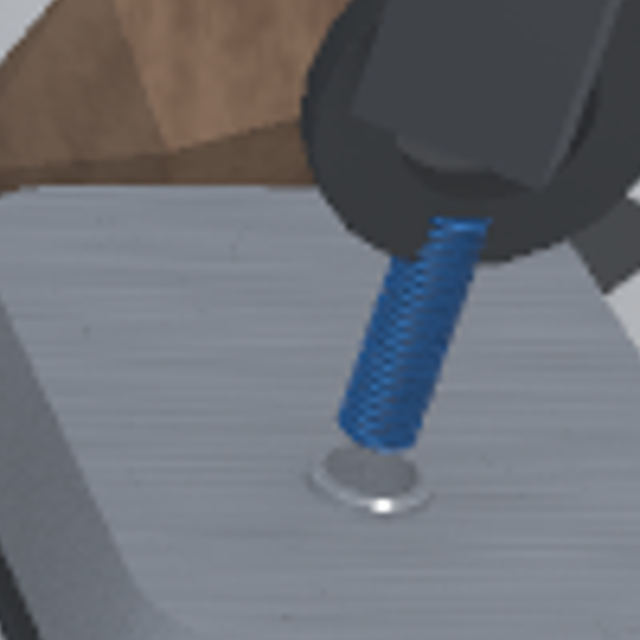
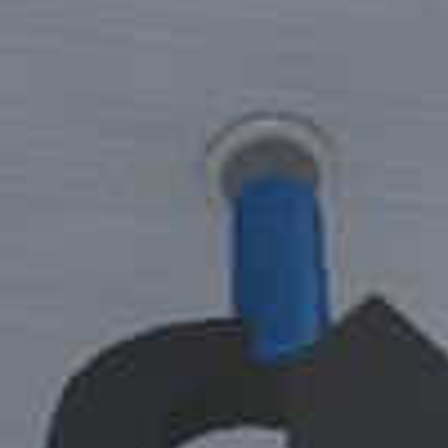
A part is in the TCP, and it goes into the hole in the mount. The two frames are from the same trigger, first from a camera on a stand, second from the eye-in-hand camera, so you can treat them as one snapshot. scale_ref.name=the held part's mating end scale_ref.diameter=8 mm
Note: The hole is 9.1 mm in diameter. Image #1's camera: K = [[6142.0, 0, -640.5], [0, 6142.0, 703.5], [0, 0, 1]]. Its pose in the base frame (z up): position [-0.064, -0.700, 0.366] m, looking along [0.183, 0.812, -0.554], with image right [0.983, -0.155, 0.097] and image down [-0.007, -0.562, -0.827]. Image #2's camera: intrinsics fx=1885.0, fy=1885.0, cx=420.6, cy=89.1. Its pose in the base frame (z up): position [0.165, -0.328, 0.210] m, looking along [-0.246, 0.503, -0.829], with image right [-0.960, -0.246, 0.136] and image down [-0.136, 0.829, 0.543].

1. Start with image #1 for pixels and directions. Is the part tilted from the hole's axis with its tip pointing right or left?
left

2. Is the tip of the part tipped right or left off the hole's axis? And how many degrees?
left, 5°

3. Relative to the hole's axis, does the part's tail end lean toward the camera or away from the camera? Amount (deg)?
toward, 3°

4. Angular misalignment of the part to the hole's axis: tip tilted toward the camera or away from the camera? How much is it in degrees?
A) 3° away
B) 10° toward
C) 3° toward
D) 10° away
A
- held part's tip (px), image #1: (376, 429)
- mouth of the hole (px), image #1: (372, 470)
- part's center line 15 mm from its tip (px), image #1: (421, 299)
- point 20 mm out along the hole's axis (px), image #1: (413, 286)
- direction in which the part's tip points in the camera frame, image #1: [-0.18, 0.77, 0.61]
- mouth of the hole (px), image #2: (270, 179)
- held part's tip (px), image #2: (275, 211)
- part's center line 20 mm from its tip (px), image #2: (281, 344)
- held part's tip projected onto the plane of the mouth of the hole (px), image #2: (272, 183)
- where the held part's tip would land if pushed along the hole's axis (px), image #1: (367, 467)

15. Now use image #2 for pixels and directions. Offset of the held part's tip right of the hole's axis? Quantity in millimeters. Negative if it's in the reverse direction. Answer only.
0.1

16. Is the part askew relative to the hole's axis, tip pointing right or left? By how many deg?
right, 2°
